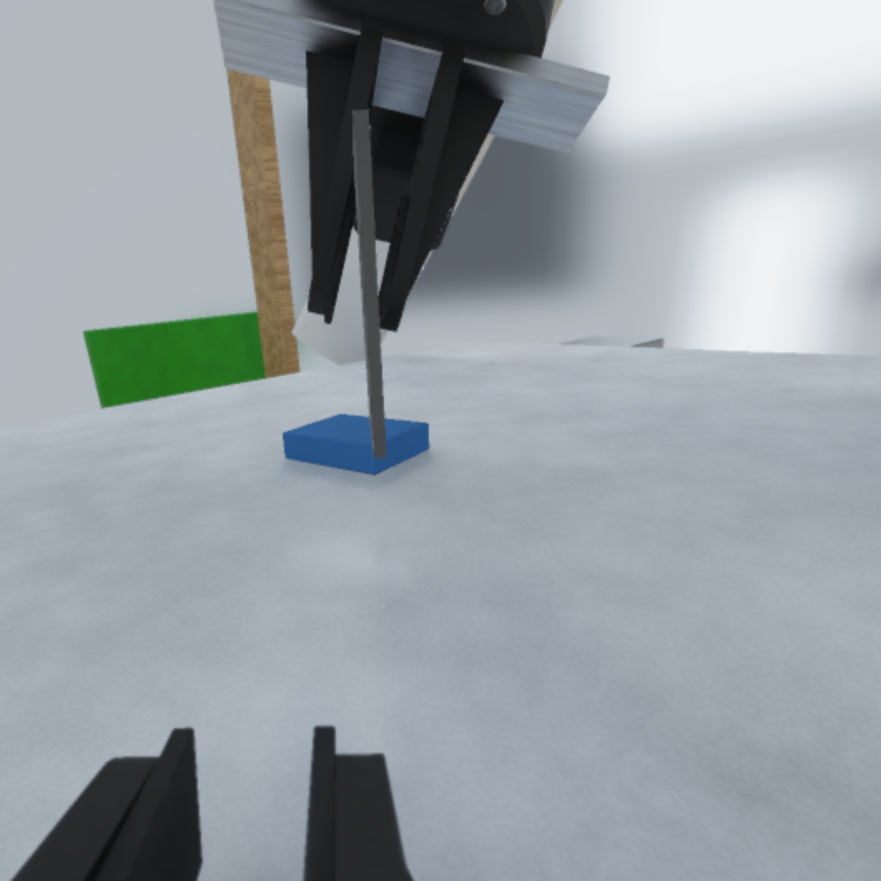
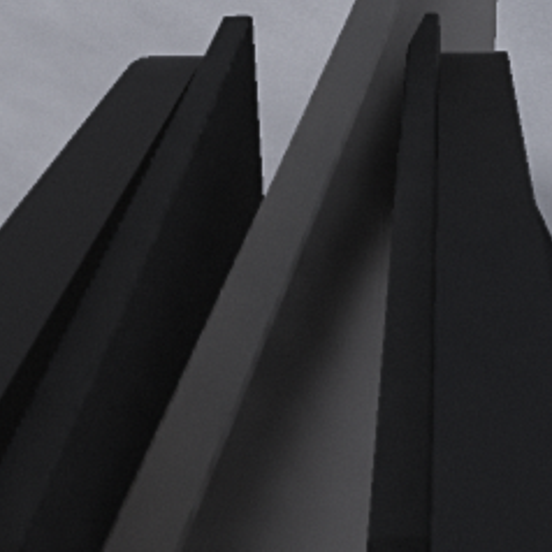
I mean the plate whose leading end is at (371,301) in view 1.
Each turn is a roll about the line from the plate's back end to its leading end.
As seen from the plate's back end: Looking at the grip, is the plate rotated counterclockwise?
No
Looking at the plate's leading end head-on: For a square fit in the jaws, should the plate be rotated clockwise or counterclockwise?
Clockwise
